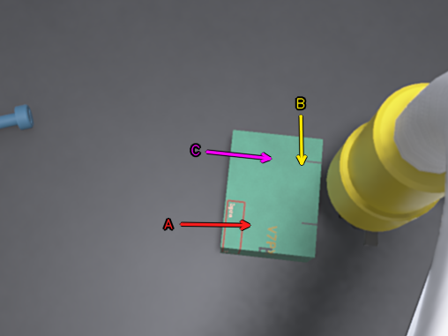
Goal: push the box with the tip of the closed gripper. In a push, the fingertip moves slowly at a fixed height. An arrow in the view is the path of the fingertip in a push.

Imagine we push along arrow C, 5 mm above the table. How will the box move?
It slides, and turns clockwise by about 30° (seen from above).
